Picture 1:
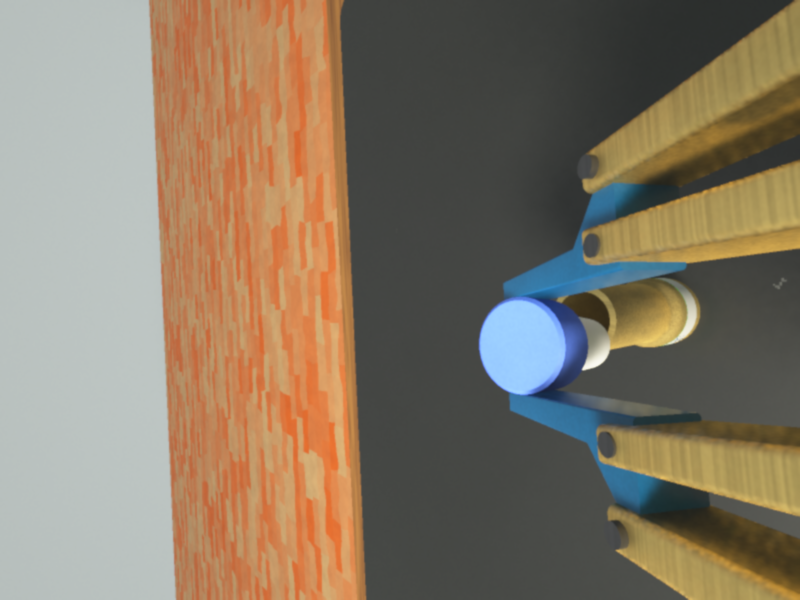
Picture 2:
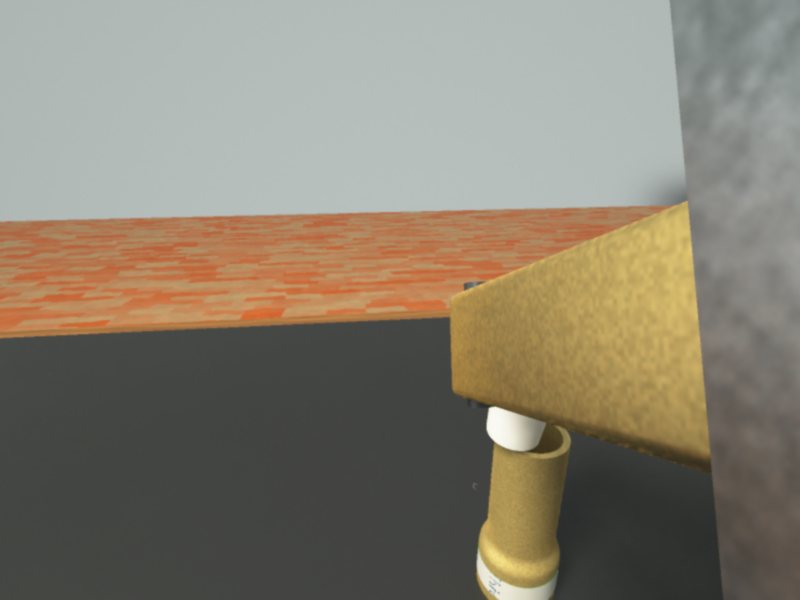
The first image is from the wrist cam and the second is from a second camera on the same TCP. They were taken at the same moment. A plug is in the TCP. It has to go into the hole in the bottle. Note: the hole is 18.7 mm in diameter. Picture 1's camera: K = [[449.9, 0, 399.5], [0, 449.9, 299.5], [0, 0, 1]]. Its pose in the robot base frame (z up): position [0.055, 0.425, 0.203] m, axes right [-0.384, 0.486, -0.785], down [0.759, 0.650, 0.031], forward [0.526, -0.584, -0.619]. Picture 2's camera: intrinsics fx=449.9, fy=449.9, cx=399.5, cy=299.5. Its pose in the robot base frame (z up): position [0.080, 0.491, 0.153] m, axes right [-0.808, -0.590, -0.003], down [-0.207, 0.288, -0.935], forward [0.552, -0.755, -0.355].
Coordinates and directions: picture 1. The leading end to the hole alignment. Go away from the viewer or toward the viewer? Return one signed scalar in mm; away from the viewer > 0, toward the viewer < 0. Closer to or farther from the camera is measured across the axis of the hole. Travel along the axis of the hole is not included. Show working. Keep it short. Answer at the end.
Picture 1: leading end at [584, 343], hole at [582, 319]
Picture 2: leading end at [512, 431], hole at [532, 433]
Let g be the gap along the axis, d the offset away from picture 1's camera, and s the offset downward in picture 1
s ≈ 7.7 mm
In picture 1 it looks 0.3 mm out along the axis: 0.5 g + 0.87 d - 0.04 s = 0.3
In picture 2 it looks -0.5 mm out along the axis: 0.81 g + 0.48 d - 0.33 s = -0.5
Solving: g = 3.2 mm, d = -1.1 mm
So: 1.1
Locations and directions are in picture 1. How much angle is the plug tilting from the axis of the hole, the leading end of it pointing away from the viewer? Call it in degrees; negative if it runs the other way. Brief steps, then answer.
Leading end at [584, 343]
30 mm back along its center line: [537, 344]
If it were straight, that would be at [528, 352]
The difference has a component of 9.6 px toward the viewer
At about 3.0 px/mm, that's 9.6 / 3.0 = 3.2 mm
Its back end leans asin(3.2 / 30) = 6° that way, so its leading end points away from the viewer
So: 6
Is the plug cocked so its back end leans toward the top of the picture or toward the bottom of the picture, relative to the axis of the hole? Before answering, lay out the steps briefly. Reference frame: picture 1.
Leading end at [584, 343]
30 mm back along its center line: [537, 344]
If it were straight, that would be at [528, 352]
The difference has a component of 7.2 px toward the top of the picture
At about 3.61 px/mm, that's 7.2 / 3.61 = 2.0 mm
Its back end leans asin(2.0 / 30) = 4° that way, so its leading end points toward the bottom of the picture
So: up
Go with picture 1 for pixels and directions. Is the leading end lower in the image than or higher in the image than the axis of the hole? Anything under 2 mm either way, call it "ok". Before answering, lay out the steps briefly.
Leading end at [584, 343], hole at [582, 319]
Gap along the axis ≈ 3.2 mm
Pushed straight in, it lands at [590, 342]
Its miss has a component of 23.6 px toward the bottom of the picture
Scale that way ≈ 3.06 px/mm
Offset = 23.6 / 3.06 = 7.7 mm
So: lower
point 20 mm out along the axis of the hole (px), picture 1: [547, 323]
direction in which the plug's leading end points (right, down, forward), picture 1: [0.72, 0.05, 0.69]
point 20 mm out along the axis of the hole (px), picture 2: [539, 378]
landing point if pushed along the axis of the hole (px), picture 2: [512, 440]
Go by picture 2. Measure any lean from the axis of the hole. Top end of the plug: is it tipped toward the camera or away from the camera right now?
toward
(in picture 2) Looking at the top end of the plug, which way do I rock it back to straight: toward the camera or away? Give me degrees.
Away from the camera, 3°
